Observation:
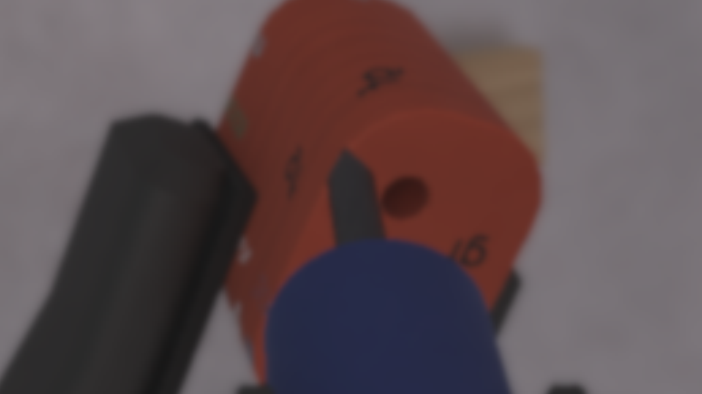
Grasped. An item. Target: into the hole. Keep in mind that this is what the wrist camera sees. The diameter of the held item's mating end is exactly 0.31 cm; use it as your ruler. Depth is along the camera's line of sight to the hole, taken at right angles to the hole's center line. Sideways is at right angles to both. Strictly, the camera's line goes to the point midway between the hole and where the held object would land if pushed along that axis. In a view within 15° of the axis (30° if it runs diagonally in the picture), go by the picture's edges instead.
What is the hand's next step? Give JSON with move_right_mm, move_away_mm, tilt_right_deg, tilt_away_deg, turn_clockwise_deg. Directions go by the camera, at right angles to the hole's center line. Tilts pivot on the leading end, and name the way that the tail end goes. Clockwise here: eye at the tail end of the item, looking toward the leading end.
{"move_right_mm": 1.7, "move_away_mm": 7.4, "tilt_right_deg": 9, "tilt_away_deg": 6, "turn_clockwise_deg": 0}
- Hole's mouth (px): [405, 199]
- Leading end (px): [345, 150]
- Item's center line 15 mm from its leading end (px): [364, 266]
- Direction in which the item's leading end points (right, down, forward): [0.00, -0.46, 0.89]
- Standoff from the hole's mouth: 0.25 cm
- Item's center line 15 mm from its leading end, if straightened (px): [414, 264]
